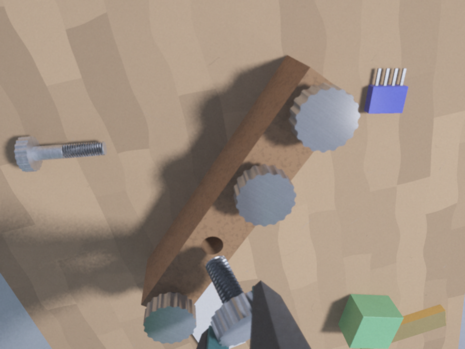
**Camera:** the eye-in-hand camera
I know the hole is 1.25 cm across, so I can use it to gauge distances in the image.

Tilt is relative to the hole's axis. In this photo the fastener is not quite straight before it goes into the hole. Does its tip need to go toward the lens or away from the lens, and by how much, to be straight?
Away from the lens, 19°

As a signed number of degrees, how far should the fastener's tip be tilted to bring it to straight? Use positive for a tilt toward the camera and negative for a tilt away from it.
-19°

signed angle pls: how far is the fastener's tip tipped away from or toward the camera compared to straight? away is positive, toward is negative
-19°

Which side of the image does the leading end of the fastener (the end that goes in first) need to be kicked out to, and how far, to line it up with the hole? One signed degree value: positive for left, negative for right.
-18°

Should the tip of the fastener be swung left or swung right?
It should be swung right.
